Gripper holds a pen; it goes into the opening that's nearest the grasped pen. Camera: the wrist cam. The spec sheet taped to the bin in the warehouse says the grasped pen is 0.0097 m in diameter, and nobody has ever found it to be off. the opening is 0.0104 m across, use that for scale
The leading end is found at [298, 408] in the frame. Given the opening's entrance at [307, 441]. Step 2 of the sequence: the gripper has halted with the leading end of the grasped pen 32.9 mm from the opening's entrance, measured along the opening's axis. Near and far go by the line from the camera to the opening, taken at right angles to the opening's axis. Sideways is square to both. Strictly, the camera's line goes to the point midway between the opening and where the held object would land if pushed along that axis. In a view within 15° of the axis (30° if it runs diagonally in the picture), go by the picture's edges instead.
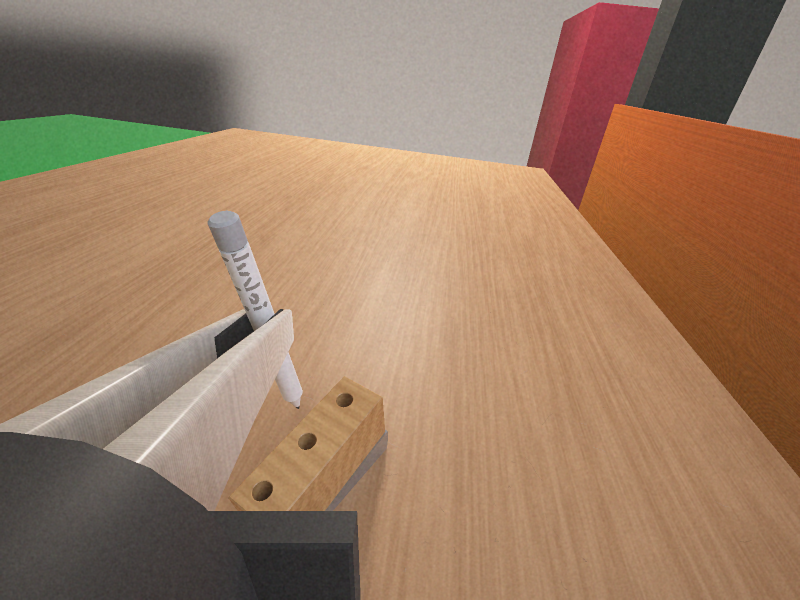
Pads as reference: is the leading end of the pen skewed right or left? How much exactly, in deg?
2 degrees right
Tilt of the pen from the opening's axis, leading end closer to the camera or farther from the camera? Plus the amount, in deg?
1 degree farther
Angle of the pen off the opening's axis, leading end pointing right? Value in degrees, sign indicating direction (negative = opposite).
2
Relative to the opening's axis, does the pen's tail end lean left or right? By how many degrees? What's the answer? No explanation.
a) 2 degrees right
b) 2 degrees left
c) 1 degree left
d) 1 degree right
b
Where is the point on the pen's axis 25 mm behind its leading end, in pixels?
[286, 378]
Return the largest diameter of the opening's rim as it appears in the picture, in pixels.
19
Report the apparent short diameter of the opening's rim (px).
16
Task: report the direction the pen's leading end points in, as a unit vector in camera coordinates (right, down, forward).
[0.04, 0.72, 0.69]
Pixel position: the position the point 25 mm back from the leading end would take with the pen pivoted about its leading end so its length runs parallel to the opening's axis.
[288, 377]
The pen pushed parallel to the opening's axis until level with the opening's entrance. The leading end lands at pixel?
[309, 441]
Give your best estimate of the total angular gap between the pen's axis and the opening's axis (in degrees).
2
